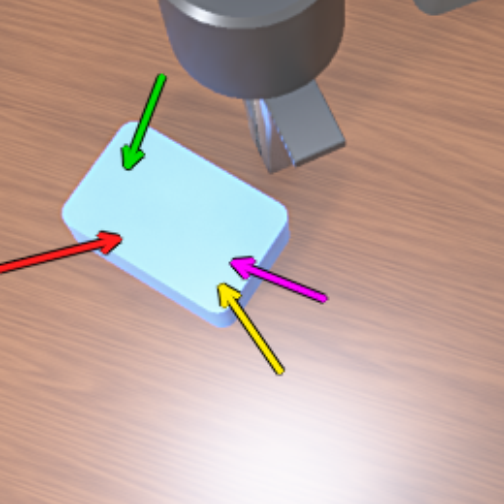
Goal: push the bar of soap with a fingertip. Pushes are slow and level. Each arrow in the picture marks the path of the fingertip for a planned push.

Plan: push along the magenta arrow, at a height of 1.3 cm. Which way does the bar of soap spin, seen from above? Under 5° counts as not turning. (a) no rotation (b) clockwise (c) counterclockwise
a
